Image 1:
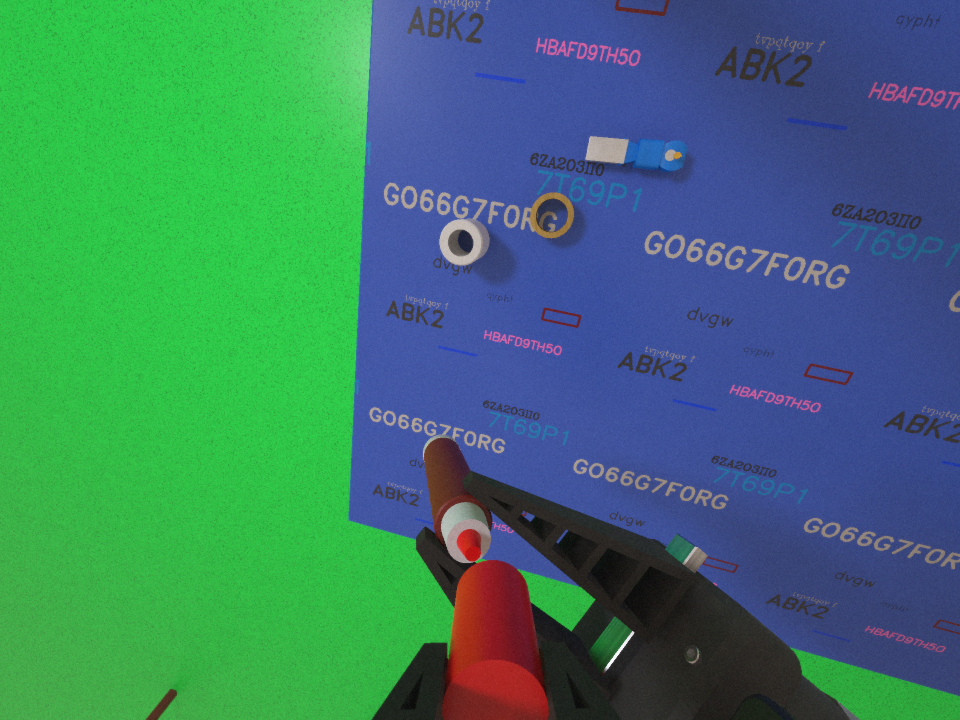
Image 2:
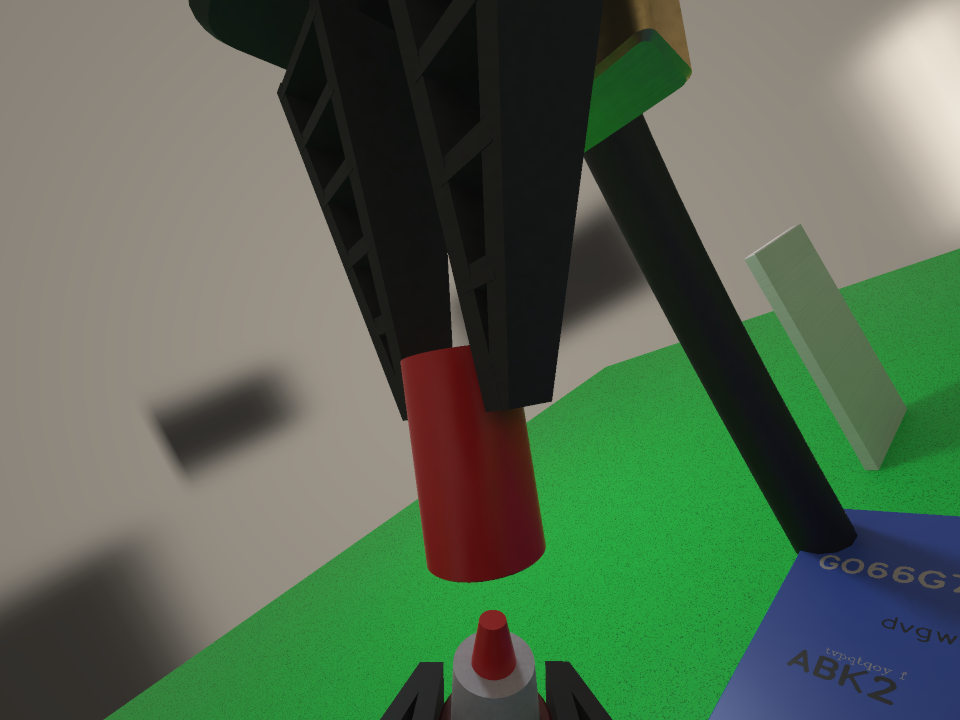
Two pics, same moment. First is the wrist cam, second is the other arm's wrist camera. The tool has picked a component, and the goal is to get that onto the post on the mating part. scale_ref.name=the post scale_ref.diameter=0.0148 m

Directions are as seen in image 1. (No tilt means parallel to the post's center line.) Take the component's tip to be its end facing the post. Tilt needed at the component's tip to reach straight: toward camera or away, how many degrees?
Toward, 4°

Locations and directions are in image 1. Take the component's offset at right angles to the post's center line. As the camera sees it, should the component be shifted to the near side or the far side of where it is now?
the near side

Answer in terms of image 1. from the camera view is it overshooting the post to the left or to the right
to the right

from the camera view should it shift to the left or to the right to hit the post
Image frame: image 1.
to the left

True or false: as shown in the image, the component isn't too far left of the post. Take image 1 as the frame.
True

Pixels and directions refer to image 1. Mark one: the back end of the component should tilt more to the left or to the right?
right

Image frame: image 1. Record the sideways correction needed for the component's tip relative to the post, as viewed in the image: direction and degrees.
Left, 11°

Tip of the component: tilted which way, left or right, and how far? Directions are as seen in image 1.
11° to the right
